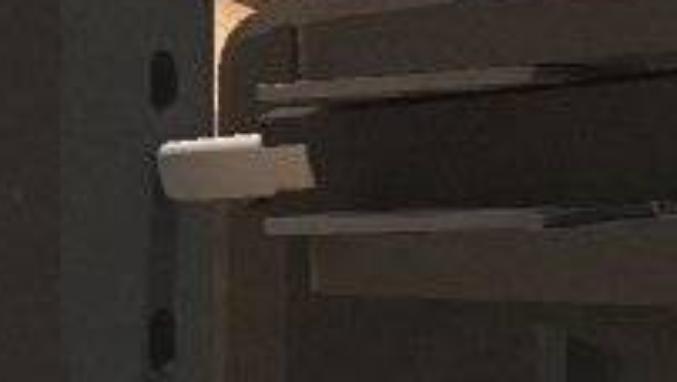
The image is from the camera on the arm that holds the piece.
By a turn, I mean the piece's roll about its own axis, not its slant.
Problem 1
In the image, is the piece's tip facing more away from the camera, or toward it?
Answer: Away
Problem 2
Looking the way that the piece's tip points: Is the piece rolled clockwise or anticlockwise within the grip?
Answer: Anticlockwise
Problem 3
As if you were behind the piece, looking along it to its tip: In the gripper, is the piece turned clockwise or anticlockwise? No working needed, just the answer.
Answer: Anticlockwise
